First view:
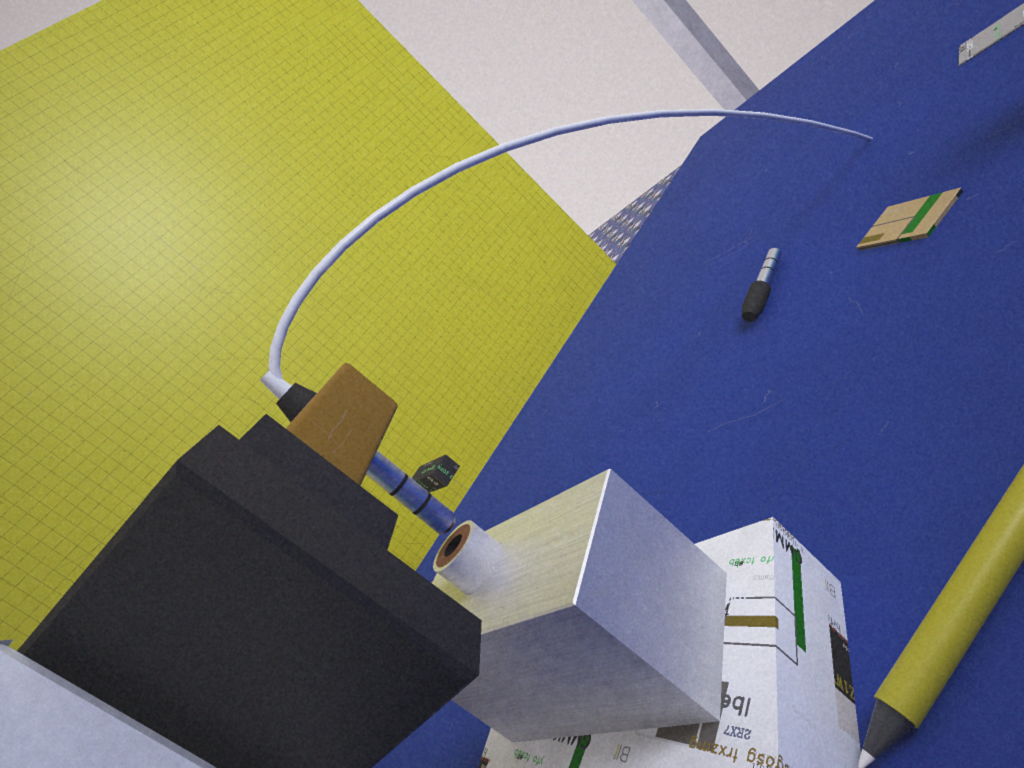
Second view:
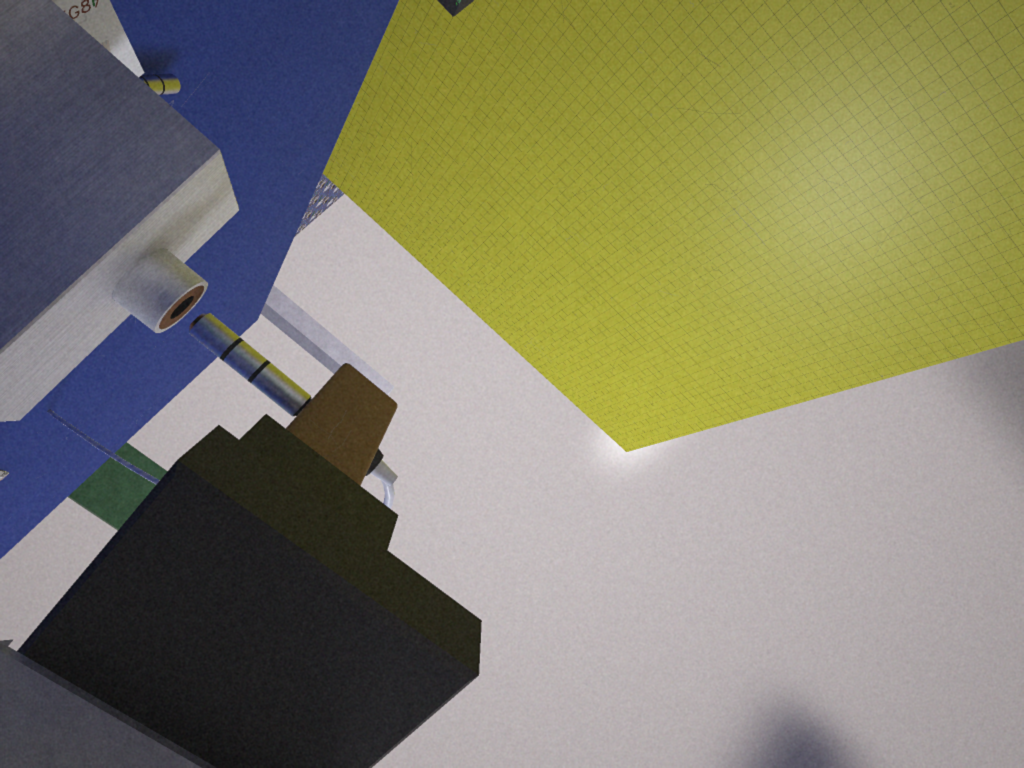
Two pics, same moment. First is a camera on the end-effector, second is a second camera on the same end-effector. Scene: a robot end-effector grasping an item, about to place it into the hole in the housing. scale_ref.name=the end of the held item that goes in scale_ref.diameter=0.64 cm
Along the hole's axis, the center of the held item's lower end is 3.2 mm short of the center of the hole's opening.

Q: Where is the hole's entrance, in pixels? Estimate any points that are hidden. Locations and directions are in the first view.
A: (453, 545)
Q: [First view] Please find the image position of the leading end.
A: (449, 526)
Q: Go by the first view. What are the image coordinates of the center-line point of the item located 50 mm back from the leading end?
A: (289, 396)
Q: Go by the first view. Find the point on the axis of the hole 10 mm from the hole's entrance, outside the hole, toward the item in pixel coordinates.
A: (422, 521)
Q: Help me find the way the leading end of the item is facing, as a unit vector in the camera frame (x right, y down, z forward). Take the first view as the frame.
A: [0.71, 0.66, 0.24]
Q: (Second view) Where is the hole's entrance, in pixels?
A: (182, 307)
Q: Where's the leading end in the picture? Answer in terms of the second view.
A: (196, 320)
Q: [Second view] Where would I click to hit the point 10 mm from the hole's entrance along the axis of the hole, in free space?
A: (221, 338)
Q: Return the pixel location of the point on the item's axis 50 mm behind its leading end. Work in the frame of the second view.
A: (371, 462)
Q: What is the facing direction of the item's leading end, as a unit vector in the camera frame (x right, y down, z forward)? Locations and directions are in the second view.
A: [-0.71, -0.66, -0.24]
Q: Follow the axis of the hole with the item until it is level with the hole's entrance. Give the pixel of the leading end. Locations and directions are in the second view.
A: (184, 310)
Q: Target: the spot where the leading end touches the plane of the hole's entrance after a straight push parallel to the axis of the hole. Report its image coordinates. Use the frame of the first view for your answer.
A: (459, 533)
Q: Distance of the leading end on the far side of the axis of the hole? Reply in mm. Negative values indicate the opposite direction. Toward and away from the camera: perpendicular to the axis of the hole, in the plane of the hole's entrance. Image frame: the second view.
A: 3.6
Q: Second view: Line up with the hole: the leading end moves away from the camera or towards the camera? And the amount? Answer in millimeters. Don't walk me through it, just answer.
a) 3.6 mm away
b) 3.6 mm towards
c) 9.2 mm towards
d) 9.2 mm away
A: b
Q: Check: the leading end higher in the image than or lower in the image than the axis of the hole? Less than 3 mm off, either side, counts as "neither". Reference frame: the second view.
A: neither
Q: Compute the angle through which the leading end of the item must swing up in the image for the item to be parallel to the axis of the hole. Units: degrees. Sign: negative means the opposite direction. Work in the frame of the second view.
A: -1
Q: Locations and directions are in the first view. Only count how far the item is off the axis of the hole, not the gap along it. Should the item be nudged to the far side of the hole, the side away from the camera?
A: No
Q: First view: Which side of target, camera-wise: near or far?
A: Far.
